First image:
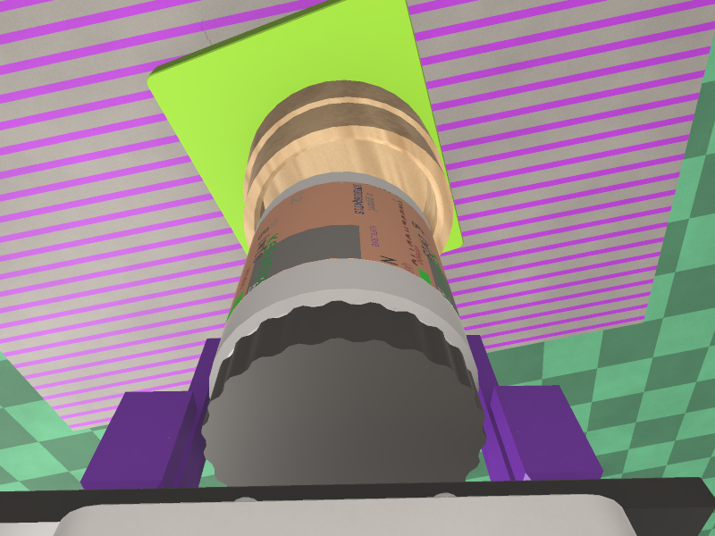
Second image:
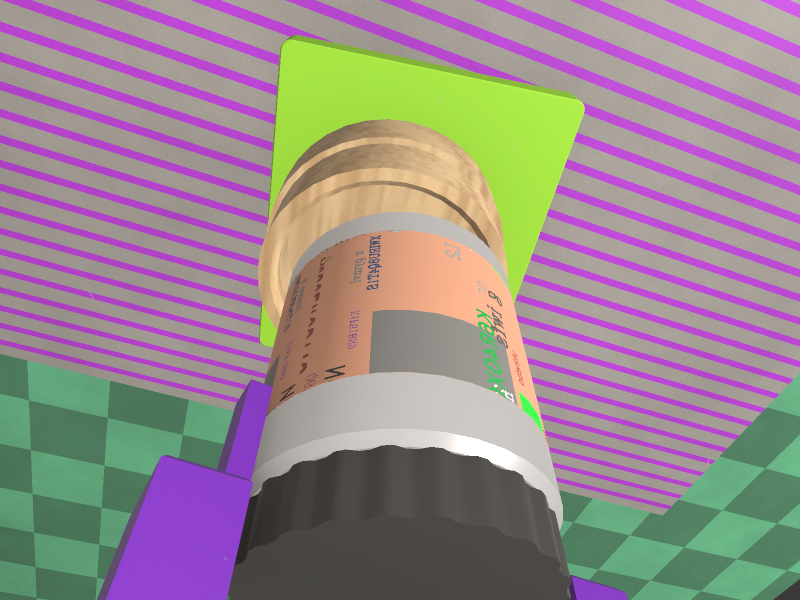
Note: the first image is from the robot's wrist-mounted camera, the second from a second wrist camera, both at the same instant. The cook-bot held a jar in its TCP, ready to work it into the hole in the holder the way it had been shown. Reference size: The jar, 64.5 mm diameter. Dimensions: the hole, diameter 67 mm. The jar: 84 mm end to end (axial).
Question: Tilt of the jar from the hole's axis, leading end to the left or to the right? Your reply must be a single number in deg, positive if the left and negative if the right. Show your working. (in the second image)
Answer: Leading end at (398, 303)
50 mm back along its center line: (398, 445)
If it were straight, that would be at (397, 427)
The difference has a component of 2.2 px to the right
At about 4.48 px/mm, that's 2.2 / 4.48 = 0.5 mm
Its rear end leans asin(0.5 / 50) = 1° that way, so its leading end points to the left
Answer: 1
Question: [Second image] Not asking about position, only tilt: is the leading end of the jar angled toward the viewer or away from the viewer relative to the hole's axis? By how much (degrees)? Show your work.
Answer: If it were straight, the jar would be seen about 33° from end-on
It's seen about 40° from end-on
Its rear end leans 40 - 33 = 7° away from the viewer, so its leading end points toward the viewer
Answer: 7° toward
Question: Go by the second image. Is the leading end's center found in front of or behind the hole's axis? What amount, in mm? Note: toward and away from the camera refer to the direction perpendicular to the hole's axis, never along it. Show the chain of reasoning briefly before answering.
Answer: The second image: leading end at (398, 303), hole at (383, 288)
The first image: leading end at (343, 254), hole at (350, 226)
Let g be the gap along the axis, d the offset away from the second image's camera, and s the offset to the right in the second image
s ≈ 4.9 mm
In the second image it looks 4.2 mm out along the axis: 0.53 g + 0.85 d - 0.02 s = 4.2
In the first image it looks 9.6 mm out along the axis: 0.54 g - 0.79 d + 0.29 s = 9.6
Solving: g = 11.8 mm, d = -2.3 mm
Answer: 2.3 mm in front
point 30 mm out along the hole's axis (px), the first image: (357, 275)
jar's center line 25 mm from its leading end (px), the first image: (344, 293)
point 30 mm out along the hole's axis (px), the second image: (379, 346)
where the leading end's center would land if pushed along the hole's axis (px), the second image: (399, 282)
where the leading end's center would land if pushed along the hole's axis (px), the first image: (341, 236)
